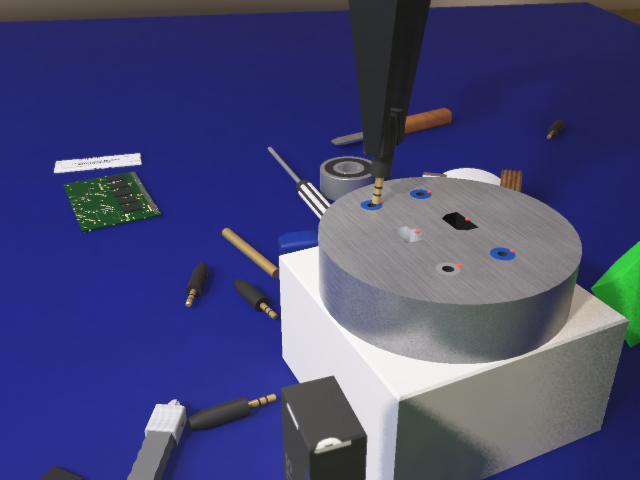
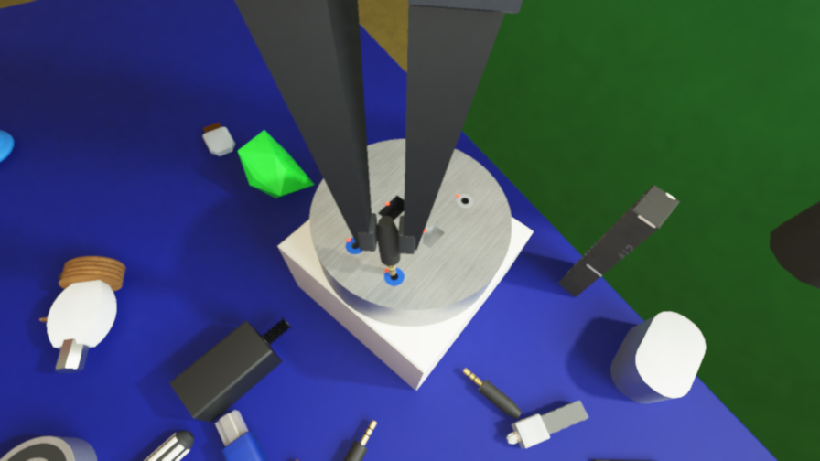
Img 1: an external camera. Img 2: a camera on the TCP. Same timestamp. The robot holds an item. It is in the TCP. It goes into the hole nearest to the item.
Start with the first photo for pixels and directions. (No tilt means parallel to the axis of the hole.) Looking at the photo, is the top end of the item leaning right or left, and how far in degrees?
Right, 5.9°
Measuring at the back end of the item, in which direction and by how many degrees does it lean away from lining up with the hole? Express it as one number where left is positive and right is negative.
-5.9°
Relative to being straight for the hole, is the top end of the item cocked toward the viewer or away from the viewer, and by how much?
Away from the viewer, 2.5°
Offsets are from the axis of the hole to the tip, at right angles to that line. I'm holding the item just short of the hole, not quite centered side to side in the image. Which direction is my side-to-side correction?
Leftward.
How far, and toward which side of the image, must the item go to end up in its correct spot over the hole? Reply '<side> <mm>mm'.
left 1.8mm
